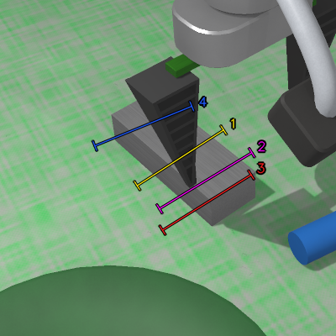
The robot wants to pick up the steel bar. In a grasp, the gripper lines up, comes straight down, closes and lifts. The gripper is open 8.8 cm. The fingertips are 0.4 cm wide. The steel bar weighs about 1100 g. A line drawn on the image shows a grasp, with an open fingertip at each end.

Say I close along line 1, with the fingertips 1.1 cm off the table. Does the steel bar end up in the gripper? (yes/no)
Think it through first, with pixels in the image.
Open fingertips: [137, 185] and [223, 130]
Way in: clear.
The fingers overlap it by 1.8 cm from their tips.
Width at the pads: 4.2 cm
Once gripped, the pads press on it head-on.
Weight: about 1100 g
Center of mass: [181, 155], 0.1 cm horizontally from the middle of where it's gripped
The pads can hold that.
Answer: yes
